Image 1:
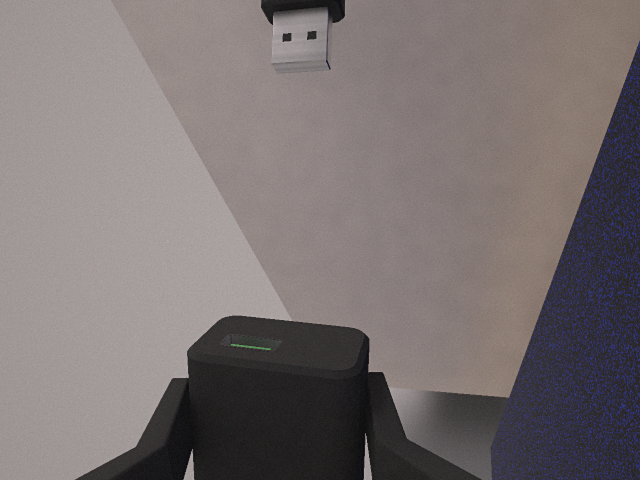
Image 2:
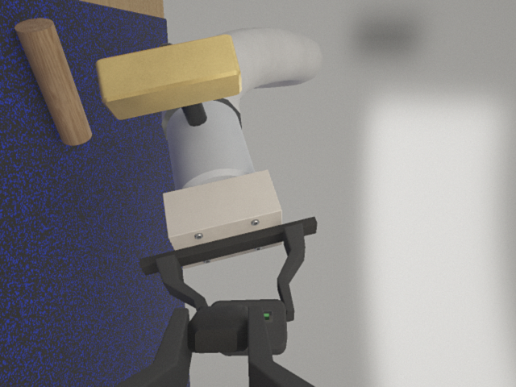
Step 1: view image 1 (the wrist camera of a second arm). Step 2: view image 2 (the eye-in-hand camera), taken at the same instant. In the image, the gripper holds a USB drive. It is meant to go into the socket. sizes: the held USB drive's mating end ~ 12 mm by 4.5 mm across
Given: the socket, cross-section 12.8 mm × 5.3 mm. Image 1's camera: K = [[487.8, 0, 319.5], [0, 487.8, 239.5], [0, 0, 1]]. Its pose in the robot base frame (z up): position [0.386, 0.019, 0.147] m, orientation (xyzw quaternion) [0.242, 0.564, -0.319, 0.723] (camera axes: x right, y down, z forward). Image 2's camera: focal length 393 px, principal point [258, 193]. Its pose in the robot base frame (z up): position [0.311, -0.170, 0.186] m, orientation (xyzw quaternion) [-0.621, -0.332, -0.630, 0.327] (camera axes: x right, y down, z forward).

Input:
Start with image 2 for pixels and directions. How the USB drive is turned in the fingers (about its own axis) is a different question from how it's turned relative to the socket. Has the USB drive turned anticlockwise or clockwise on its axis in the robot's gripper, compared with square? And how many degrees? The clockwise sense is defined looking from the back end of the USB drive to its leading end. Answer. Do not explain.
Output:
0 degrees
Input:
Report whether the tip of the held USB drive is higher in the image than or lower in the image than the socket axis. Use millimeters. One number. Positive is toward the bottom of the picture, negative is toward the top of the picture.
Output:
+7.7
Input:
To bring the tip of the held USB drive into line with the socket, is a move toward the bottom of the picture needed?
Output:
no
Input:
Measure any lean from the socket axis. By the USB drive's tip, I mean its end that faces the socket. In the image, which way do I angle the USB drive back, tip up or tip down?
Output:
Tip down
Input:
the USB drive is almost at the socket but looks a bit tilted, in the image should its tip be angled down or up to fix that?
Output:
its tip should be angled down.
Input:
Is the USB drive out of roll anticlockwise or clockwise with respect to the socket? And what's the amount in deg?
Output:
0 degrees
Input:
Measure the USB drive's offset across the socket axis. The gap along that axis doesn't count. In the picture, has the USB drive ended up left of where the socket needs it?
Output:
Yes
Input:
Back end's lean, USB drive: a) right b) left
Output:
a
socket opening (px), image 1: [251, 342]
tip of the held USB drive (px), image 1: [301, 67]
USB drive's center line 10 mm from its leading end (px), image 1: [302, 22]
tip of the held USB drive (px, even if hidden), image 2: [225, 312]
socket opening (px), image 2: [259, 316]
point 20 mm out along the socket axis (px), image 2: [257, 309]
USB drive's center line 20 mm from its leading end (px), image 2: [221, 325]
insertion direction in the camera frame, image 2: [0.05, 0.44, 0.89]
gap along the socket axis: 60.4 mm
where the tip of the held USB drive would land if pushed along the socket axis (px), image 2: [240, 333]
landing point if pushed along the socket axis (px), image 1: [299, 333]
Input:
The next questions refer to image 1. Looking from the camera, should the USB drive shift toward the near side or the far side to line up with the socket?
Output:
Near side
